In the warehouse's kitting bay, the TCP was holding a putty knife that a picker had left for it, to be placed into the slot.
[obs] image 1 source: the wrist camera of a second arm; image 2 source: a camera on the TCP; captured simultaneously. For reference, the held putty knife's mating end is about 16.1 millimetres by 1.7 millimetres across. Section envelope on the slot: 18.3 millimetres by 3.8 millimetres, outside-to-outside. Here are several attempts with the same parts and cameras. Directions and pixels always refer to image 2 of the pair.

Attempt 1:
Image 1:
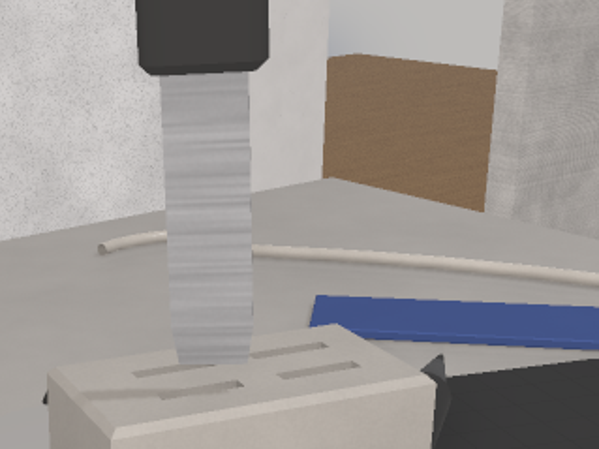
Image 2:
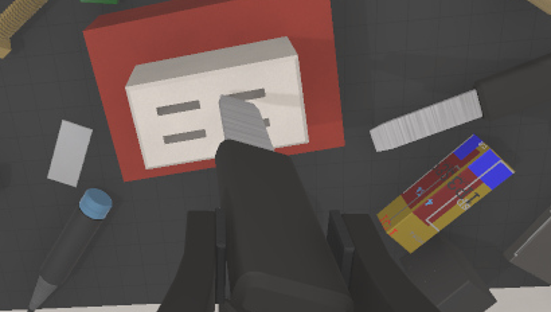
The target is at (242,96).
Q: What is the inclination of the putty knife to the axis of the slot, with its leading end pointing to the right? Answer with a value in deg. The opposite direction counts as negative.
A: -3
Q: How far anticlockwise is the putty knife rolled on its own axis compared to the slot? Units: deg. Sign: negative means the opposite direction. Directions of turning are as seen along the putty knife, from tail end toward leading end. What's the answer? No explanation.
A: -28
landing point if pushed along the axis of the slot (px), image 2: (236,95)

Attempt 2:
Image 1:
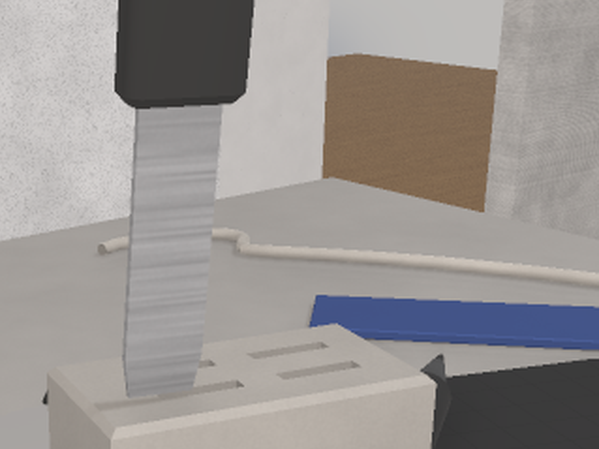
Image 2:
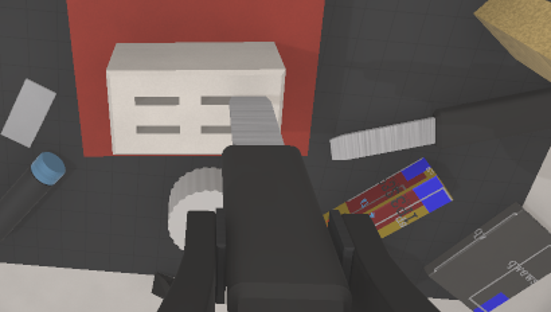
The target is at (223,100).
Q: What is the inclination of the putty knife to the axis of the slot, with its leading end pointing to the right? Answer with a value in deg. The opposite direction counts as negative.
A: 1
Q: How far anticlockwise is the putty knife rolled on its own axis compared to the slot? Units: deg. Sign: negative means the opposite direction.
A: 0
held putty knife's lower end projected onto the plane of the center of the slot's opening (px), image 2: (248,95)

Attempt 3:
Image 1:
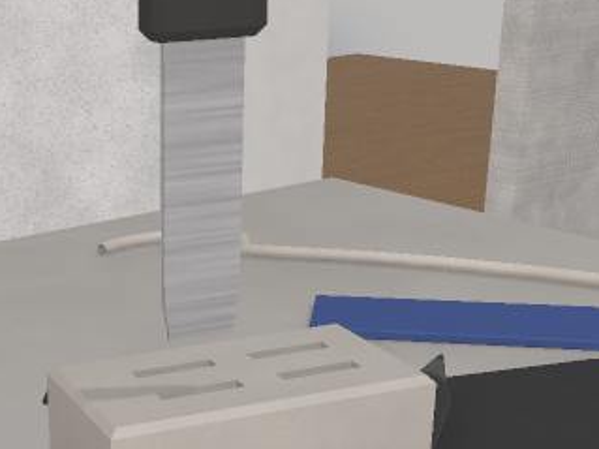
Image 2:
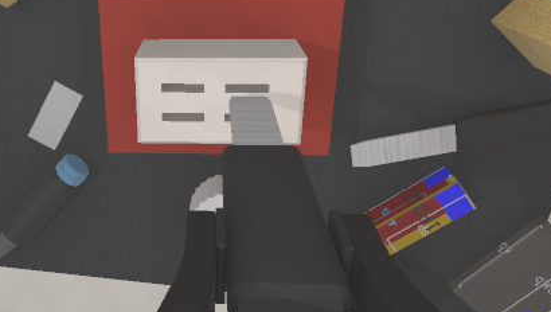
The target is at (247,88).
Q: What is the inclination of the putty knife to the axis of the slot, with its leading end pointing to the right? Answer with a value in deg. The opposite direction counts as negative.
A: 0
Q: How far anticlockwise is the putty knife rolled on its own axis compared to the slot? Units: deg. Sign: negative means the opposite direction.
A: 0
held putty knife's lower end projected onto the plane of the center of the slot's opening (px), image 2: (247,88)
